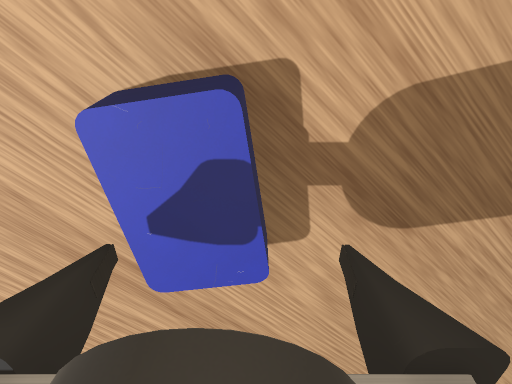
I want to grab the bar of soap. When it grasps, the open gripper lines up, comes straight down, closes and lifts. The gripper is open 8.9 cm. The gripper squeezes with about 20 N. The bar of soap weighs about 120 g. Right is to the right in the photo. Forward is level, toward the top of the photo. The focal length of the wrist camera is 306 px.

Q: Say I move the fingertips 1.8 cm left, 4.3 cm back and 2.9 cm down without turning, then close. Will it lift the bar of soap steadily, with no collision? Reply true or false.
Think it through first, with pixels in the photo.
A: Open fingertips: [122, 275] and [283, 275]
Their height above the table: 1.2 cm
Way in: clear.
The fingers overlap it by 1.5 cm from their tips.
They meet a corner or a slope.
That's too steep for friction to hold.
Answer: false

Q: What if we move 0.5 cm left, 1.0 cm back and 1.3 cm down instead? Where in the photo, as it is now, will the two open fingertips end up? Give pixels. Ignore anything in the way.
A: [120, 247] and [318, 248]

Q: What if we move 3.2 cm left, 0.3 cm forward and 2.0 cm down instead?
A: [59, 215] and [258, 216]

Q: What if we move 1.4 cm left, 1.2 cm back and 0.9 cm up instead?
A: [78, 290] and [304, 290]
